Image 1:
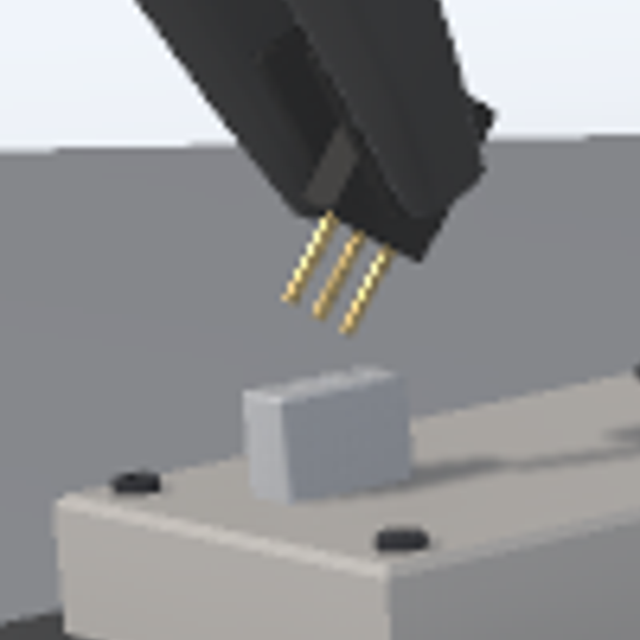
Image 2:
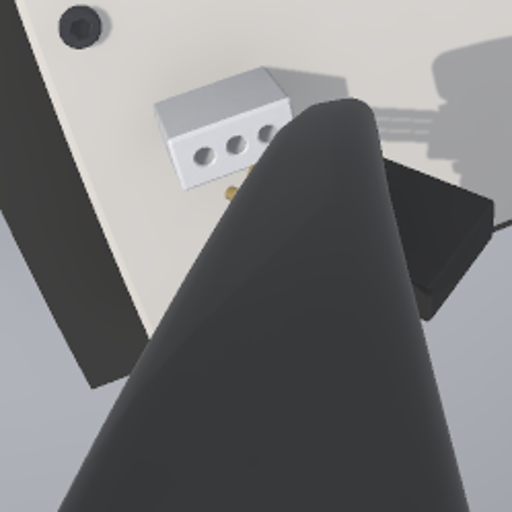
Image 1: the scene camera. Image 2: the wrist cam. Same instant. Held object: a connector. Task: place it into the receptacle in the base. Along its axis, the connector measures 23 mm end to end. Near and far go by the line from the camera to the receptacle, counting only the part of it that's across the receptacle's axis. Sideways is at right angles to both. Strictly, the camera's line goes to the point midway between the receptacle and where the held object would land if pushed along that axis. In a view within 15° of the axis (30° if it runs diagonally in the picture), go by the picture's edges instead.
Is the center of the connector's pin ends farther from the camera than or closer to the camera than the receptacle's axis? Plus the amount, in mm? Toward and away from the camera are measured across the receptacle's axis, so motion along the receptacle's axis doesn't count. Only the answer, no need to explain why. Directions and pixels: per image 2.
Closer, 0.1 mm
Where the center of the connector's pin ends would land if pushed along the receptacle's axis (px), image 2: (237, 145)
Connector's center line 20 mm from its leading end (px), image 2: (430, 246)
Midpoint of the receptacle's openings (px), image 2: (237, 146)
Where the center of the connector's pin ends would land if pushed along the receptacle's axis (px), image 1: (323, 382)
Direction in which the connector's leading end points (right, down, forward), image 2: [-0.83, -0.36, 0.42]
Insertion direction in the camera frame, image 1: [0.09, 0.97, 0.23]
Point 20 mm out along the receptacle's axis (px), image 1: (303, 155)
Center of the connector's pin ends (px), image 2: (252, 170)
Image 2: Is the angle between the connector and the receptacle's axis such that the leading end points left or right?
Left
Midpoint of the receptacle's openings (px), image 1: (324, 382)
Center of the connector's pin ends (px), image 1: (317, 318)
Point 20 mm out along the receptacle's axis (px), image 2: (300, 251)
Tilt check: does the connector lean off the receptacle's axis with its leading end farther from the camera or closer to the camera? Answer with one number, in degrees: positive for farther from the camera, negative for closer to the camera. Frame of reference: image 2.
-18
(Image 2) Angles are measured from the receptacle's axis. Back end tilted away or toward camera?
away
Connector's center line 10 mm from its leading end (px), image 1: (370, 216)
